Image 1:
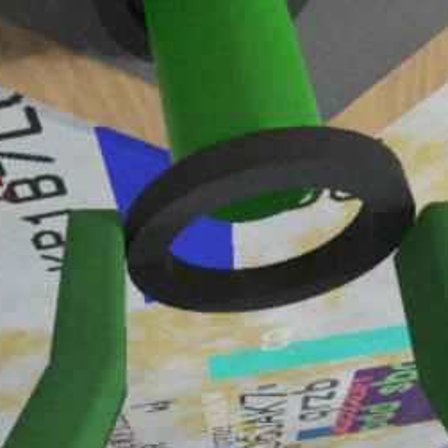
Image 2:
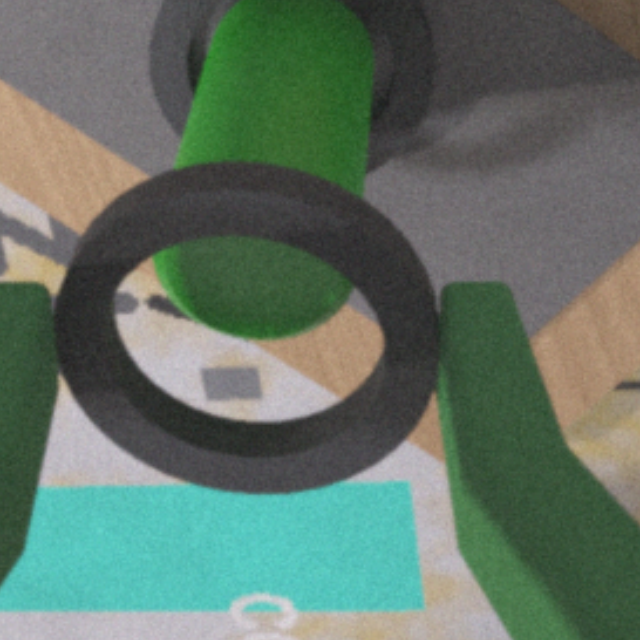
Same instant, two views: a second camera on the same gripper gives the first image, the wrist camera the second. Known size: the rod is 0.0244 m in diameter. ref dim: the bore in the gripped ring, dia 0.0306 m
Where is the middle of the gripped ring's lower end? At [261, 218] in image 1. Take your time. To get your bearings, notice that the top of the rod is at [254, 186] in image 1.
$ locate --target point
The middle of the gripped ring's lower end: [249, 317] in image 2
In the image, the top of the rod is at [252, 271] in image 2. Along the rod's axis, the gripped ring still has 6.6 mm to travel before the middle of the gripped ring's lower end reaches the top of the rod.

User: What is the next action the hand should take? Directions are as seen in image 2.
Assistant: It's lined up and straight, so slide it straight on.
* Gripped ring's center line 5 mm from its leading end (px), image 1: [267, 246]
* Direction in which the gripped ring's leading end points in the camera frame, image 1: [-0.12, -0.90, 0.43]
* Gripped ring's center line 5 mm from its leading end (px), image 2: [244, 348]
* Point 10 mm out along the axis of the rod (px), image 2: [241, 329]
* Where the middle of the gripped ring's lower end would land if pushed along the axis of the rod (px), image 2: [256, 279]
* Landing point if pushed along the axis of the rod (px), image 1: [252, 182]
